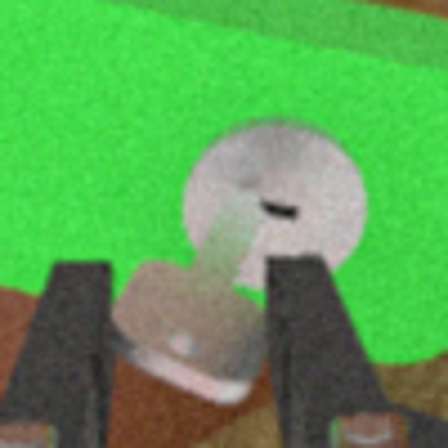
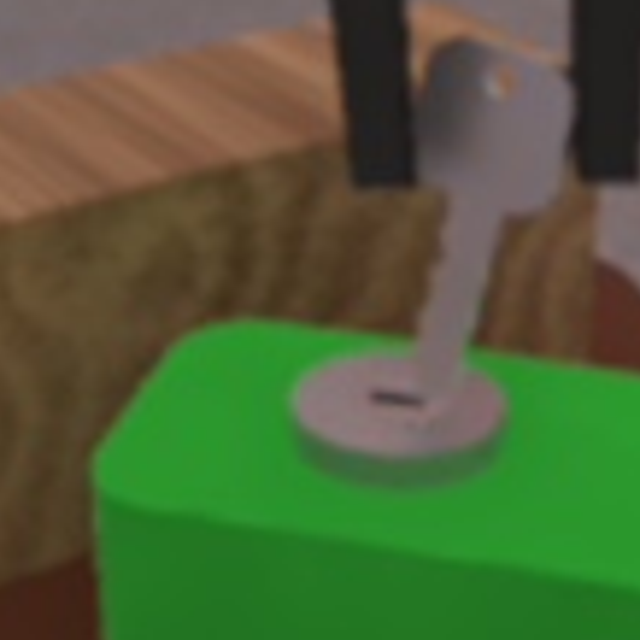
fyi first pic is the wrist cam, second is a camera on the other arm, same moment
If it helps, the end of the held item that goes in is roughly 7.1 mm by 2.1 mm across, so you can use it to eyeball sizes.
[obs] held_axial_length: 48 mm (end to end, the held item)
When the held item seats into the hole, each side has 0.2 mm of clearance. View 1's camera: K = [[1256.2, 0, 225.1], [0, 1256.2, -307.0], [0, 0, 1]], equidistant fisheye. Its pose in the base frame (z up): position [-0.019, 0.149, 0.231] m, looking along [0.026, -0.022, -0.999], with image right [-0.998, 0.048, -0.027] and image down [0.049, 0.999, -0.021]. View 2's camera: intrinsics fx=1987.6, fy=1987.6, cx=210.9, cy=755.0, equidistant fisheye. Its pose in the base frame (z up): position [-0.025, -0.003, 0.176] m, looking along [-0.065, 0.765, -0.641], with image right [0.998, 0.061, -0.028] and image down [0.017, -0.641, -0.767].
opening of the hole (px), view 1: (274, 209)
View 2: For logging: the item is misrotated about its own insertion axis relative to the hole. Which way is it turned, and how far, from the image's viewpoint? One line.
clockwise 11 degrees
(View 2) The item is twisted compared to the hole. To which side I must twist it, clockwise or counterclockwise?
Counterclockwise
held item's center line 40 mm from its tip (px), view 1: (186, 336)
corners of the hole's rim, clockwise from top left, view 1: (252, 198), (300, 207), (296, 221), (249, 212)
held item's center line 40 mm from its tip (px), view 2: (497, 108)
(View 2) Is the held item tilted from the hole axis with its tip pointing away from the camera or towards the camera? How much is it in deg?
towards, 6 degrees
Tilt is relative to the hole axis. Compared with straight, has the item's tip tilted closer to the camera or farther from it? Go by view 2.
Closer to the camera.
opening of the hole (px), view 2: (397, 399)
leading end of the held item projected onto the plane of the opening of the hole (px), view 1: (251, 190)
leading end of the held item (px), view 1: (251, 195)
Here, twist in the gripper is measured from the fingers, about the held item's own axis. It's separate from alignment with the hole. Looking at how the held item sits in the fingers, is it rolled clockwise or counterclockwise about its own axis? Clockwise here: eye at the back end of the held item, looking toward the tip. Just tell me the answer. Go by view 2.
clockwise
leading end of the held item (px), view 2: (424, 399)
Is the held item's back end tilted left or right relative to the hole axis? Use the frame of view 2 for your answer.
right
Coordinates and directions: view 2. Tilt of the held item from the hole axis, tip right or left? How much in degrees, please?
left, 11 degrees
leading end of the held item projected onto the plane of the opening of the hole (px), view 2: (424, 413)
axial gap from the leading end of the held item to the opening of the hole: 2.1 mm
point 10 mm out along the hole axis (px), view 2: (399, 332)
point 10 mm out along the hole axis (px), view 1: (275, 235)
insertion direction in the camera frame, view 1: [0.03, 0.02, 1.00]
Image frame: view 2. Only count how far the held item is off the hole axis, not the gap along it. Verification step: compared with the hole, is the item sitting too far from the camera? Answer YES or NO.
NO
